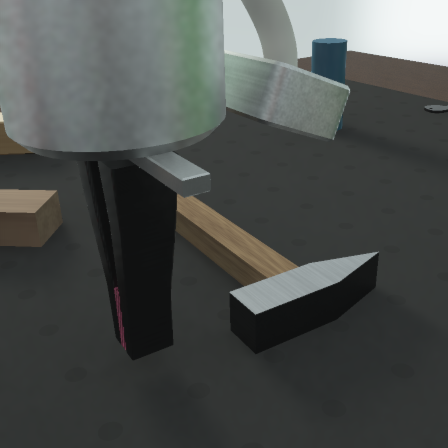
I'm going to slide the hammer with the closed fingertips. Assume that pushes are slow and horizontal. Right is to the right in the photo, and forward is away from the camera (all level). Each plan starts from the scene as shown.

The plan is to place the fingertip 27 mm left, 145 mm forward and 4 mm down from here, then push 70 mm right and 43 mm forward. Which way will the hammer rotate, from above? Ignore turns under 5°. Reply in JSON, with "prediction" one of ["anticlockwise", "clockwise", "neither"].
{"prediction": "clockwise"}

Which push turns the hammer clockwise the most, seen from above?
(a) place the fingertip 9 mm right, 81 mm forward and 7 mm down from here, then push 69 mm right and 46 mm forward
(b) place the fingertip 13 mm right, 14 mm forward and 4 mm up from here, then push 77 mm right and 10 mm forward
(a)

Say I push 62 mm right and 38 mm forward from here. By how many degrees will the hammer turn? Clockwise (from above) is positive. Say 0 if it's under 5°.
0

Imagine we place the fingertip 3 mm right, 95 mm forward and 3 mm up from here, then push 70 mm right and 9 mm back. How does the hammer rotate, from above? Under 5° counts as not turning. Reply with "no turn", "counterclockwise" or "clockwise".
clockwise

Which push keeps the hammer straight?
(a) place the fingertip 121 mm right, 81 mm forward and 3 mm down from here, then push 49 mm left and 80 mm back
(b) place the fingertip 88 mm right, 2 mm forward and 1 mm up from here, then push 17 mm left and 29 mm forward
(b)

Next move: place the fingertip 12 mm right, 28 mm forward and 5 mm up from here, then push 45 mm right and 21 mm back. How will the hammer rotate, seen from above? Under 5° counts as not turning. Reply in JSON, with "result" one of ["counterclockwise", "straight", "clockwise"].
{"result": "counterclockwise"}
